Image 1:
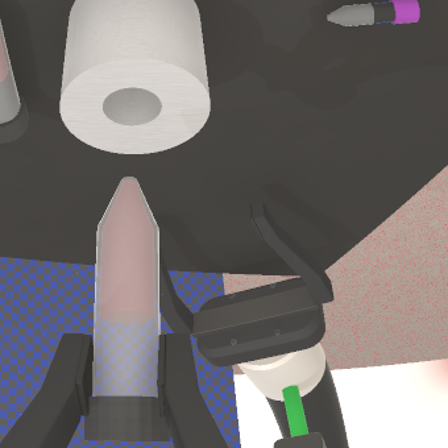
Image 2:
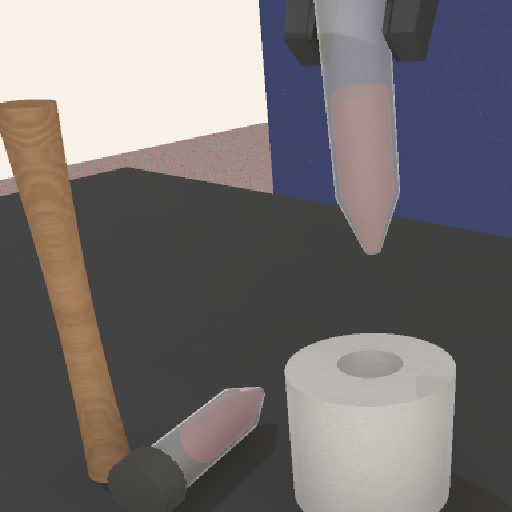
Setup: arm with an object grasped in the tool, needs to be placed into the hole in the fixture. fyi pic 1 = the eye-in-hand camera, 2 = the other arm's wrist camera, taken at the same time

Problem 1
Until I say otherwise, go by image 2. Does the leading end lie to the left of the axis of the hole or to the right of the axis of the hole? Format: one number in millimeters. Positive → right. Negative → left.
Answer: 1.3
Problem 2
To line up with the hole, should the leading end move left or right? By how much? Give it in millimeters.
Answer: 1.3 mm left
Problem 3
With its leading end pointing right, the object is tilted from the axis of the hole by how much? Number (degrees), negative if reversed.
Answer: 4
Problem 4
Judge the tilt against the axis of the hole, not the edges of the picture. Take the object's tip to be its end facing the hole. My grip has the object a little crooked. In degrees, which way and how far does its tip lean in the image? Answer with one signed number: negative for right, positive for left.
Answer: -4°
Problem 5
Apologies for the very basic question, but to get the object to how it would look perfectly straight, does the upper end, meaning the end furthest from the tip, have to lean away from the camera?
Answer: Yes
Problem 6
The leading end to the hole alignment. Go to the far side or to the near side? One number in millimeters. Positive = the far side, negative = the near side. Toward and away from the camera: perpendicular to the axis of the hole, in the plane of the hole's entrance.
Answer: -5.8
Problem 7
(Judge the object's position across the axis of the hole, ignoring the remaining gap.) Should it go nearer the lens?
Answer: Yes
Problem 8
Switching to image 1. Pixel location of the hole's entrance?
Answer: (132, 107)
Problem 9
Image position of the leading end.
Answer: (129, 179)
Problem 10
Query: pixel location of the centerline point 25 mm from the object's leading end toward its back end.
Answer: (127, 251)
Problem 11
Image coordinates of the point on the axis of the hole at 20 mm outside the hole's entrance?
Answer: (132, 151)
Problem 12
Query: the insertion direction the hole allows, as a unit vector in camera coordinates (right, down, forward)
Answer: [-0.08, -0.82, 0.57]
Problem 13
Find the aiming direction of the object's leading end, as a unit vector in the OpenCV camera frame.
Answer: [-0.03, -0.87, 0.50]
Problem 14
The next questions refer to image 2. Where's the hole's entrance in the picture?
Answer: (370, 363)
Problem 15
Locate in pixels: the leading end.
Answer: (372, 251)
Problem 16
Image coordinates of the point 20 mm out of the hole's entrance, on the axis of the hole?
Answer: (369, 305)
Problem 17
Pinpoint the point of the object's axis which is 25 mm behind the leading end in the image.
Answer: (365, 168)
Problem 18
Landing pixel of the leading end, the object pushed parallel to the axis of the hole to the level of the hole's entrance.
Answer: (373, 356)
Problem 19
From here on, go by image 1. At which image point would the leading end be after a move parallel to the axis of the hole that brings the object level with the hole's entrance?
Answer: (128, 97)
